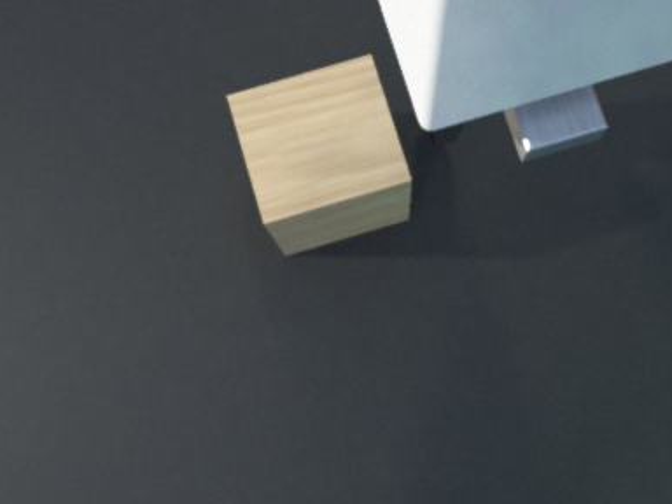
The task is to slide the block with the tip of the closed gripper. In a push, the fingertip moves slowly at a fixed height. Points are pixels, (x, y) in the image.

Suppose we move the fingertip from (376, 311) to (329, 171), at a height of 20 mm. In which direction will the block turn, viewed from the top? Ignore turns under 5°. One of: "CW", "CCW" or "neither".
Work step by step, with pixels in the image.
In the image, it goes mostly up.
The center of mass is at (325, 162).
The push's line passes through the center of mass.
Pushing up, through the center of mass, slides it with almost no turn.
Answer: neither
